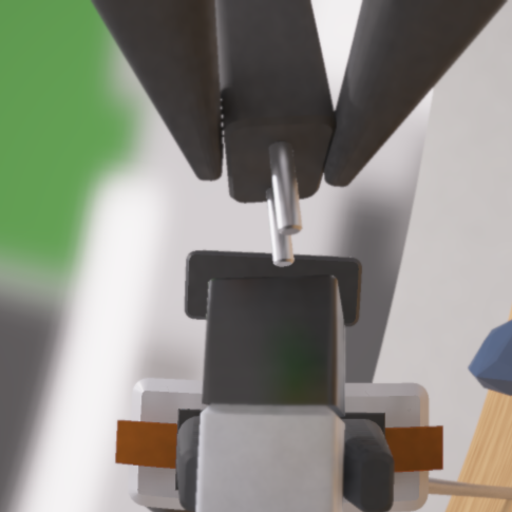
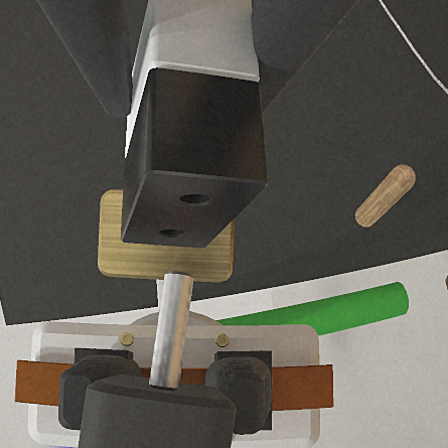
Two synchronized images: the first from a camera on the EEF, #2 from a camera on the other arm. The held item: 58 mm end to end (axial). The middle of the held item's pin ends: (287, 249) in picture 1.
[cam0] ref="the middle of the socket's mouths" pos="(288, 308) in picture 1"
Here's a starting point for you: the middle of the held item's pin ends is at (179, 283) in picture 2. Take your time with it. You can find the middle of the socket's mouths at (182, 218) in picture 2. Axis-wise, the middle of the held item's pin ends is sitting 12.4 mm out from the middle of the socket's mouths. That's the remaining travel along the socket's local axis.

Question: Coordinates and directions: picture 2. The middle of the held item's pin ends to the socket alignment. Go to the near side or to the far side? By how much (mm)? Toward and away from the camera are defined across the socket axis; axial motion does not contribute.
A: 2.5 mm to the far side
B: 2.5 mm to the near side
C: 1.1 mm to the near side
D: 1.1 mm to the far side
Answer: A
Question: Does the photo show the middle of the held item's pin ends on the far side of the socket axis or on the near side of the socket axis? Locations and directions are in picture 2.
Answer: Near side
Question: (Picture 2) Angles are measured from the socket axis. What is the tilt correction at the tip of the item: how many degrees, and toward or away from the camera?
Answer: 2° away from the camera
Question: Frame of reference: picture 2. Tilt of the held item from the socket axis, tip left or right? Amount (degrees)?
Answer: Right, 7°
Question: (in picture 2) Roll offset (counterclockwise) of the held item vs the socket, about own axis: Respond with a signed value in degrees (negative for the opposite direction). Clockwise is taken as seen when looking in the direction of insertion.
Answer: 12
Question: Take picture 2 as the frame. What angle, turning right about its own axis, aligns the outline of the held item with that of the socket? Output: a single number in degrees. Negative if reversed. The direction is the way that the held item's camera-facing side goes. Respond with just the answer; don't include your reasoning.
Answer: 12
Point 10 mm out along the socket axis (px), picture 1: (289, 256)
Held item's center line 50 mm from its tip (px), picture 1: (263, 48)
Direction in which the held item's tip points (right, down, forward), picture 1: [0.08, 0.95, -0.29]
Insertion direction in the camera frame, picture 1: [-0.04, 0.94, -0.33]
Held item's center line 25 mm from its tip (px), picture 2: (158, 429)
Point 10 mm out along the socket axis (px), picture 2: (181, 272)
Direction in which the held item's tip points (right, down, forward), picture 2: [0.14, -0.94, 0.32]
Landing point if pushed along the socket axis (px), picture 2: (180, 214)
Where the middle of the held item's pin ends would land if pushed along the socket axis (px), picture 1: (285, 312)
